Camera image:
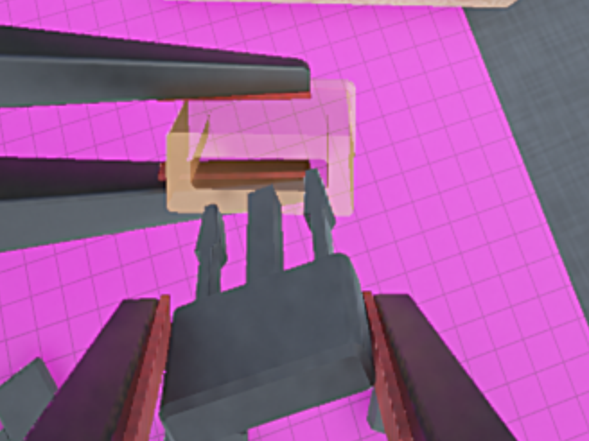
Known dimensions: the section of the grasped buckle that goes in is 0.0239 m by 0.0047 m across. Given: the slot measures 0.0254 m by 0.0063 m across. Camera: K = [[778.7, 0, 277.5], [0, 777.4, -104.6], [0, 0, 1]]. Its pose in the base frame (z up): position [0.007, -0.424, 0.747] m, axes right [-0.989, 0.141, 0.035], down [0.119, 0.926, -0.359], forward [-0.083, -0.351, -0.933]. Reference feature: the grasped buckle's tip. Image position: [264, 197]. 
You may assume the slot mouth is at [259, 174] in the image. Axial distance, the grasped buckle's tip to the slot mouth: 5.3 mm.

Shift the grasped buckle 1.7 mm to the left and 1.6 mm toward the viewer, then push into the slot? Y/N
No. Swing the grasped buckle's back end 6.0° to the left and 7.8° toward the viewer, pivoting on its tip. Twist it 20.3° clockwise, as seen from its back end. Then make that move, and guide it straight in.

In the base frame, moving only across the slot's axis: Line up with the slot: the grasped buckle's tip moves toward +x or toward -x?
+x

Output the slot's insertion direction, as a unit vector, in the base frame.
[-0.15, -0.43, -0.89]

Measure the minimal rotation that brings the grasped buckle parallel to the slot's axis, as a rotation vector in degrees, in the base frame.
[9, 3, -3]

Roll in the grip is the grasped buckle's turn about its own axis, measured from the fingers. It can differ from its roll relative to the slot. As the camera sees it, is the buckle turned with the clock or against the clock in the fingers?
against

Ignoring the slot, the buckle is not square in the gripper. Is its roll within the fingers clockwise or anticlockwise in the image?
Anticlockwise

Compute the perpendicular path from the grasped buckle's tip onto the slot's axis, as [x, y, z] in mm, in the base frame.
[1.2, -1.8, 0.7]

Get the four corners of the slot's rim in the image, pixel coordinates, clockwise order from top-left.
[190, 156], [328, 159], [328, 191], [190, 189]

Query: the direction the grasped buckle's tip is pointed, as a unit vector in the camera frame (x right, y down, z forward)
[-0.02, -0.24, 0.97]

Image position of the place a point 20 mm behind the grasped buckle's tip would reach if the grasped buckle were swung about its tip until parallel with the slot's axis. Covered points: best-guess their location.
[254, 261]

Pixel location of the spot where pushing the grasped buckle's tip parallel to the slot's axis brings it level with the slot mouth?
[266, 183]

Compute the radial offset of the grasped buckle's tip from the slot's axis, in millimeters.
2.3
